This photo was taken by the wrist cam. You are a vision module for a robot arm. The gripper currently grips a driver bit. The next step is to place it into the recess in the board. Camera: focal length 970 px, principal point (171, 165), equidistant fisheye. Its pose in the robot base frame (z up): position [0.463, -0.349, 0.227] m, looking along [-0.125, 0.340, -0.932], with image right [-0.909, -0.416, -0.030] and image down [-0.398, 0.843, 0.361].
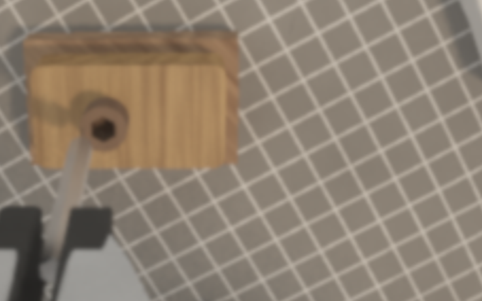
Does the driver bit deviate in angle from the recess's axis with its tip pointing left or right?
left

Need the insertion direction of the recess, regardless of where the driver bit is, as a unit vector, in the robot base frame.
[0.00, 0.00, -1.00]

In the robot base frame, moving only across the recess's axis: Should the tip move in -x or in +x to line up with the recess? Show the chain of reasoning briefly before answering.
Move right ≈ 3.5 mm, along [-0.99, -0.11, 0.00]
Move away from the camera ≈ -3.4 mm, along [-0.11, 0.99, 0.00]
x: 3.5 × -0.99 + -3.4 × -0.11 = -3.1 mm
So: -x

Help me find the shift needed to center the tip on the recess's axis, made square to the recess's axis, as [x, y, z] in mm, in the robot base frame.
[-3.1, -3.7, 0.0]

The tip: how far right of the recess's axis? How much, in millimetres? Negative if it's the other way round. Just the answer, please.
-3.5

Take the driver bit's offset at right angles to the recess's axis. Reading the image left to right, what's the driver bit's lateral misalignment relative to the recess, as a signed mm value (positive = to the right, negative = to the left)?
-3.5 mm

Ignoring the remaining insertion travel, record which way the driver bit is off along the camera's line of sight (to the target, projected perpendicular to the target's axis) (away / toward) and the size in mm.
Away, 3.4 mm

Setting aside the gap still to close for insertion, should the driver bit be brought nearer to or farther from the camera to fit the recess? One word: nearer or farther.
nearer
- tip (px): (81, 146)
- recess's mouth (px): (103, 129)
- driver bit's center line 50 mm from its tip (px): (56, 256)
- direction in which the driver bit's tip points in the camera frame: [0.00, -0.39, 0.92]
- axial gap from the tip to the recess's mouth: 5.0 mm
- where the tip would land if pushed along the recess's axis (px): (83, 138)
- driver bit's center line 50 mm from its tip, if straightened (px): (47, 247)
